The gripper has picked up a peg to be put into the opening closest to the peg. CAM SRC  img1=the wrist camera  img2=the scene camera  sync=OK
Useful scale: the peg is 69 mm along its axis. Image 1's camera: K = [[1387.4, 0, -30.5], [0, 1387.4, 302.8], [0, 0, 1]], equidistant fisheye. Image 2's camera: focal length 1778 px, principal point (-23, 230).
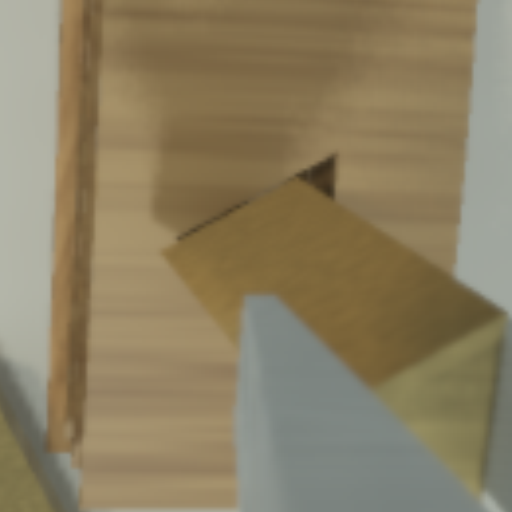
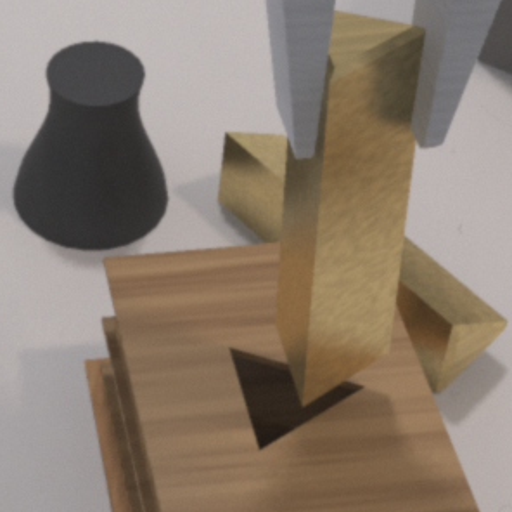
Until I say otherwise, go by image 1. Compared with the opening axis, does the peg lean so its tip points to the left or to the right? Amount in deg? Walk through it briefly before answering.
Tip at (245, 251)
50 mm back along its center line: (365, 364)
If it were straight, that would be at (347, 363)
The difference has a component of 18.2 px to the right
At about 9.86 px/mm, that's 18.2 / 9.86 = 1.8 mm
Its rear end leans asin(1.8 / 50) = 2° that way, so its tip points to the left
Answer: left, 2°

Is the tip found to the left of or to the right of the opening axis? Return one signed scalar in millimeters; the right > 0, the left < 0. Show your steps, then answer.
Tip at (245, 251), opening at (279, 241)
Gap along the axis ≈ 6.1 mm
Pushed straight in, it lands at (236, 241)
Its miss has a component of 43.1 px to the left
Scale that way ≈ 7.2 px/mm
Offset = 43.1 / 7.2 = 6.0 mm
Answer: -6.0

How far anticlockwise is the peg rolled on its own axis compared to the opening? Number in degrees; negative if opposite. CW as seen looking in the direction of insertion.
0

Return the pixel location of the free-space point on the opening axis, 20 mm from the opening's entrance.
(315, 276)

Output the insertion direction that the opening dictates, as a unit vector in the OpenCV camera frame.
[-0.01, -0.25, 0.97]

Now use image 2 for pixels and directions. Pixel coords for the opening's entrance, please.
(284, 393)

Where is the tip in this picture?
(321, 365)

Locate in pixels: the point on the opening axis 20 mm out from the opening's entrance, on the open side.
(295, 310)

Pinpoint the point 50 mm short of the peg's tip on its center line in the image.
(342, 136)

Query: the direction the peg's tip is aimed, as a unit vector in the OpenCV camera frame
[0.06, 0.75, 0.65]

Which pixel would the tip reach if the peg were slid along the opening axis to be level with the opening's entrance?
(318, 390)
